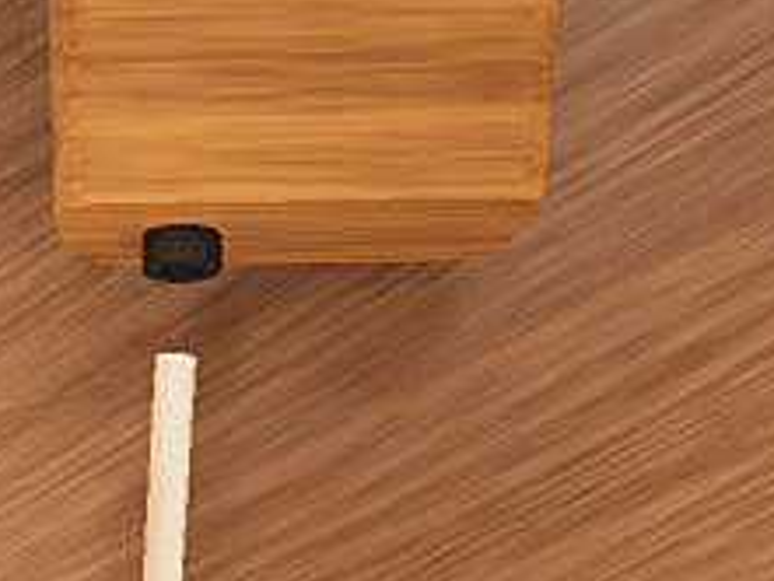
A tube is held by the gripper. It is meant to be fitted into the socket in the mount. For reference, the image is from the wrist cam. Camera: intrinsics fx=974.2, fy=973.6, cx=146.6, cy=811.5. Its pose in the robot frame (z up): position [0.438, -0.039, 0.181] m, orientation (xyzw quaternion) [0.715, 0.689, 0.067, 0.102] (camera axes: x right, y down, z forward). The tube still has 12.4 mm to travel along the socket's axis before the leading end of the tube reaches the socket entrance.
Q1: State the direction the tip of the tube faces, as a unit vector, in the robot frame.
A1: [-0.99, 0.10, -0.03]

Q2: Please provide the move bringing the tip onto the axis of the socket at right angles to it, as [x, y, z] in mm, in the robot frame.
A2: [0.0, 0.7, -1.6]

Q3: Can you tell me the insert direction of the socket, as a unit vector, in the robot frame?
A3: [-1.00, 0.04, 0.00]

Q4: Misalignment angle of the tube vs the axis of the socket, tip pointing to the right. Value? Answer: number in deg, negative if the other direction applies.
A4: 3

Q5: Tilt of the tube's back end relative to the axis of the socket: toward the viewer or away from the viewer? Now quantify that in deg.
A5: 2° toward
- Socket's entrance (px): [181, 271]
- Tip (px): [175, 358]
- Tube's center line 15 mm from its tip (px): [169, 462]
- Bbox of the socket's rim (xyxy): [159, 264, 202, 277]
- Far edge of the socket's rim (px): [181, 277]
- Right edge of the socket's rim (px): [203, 271]
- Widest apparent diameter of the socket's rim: 43 px
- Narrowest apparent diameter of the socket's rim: 13 px
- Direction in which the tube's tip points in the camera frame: [0.06, -0.98, -0.21]
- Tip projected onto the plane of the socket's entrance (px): [176, 268]
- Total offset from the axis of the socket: 1.8 mm
